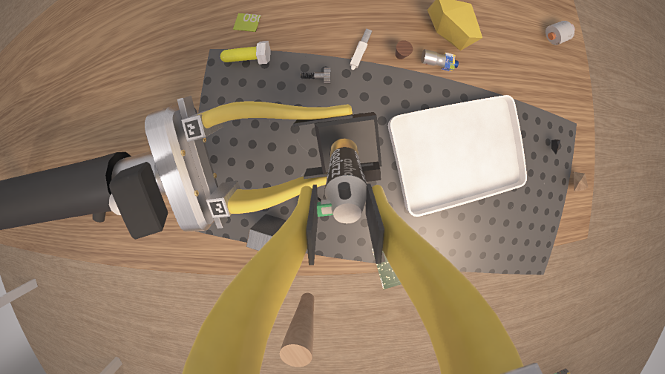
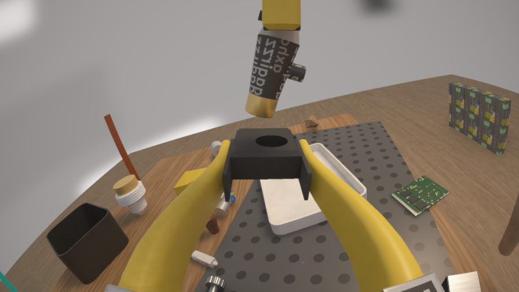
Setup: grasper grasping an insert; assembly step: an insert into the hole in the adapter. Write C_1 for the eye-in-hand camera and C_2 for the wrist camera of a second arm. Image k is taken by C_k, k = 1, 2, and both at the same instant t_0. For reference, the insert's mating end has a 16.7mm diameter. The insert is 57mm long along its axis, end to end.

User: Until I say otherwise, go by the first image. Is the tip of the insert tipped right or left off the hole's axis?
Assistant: Right
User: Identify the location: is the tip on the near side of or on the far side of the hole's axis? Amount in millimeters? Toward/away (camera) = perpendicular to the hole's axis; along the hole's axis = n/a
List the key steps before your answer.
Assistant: The first image: tip at (344, 149), hole at (343, 152)
The second image: tip at (259, 112), hole at (271, 140)
Let g be the gap along the axis, d the offset away from the first image's camera, and s the offset to the right in the first image
s ≈ 0.9 mm
In the first image it looks -1.8 mm out along the axis: 0.3 g + 0.95 d - 0.01 s = -1.8
In the second image it looks 15.5 mm out along the axis: 0.93 g + 0.02 d + 0.36 s = 15.5
Solving: g = 16.5 mm, d = -7.1 mm
Answer: Near side, 7.1 mm
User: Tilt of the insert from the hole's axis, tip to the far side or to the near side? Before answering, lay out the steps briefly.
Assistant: Tip at (344, 149)
50 mm back along its center line: (347, 204)
If it were straight, that would be at (348, 180)
The difference has a component of 24.3 px to the far side
At about 1.91 px/mm, that's 24.3 / 1.91 = 12.7 mm
Its back end leans asin(12.7 / 50) = 15° that way, so its tip points to the near side
Answer: Near side
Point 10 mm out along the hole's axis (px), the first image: (343, 157)
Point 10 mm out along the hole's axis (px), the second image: (271, 124)
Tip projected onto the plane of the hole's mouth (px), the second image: (259, 140)
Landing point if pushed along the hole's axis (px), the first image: (343, 142)
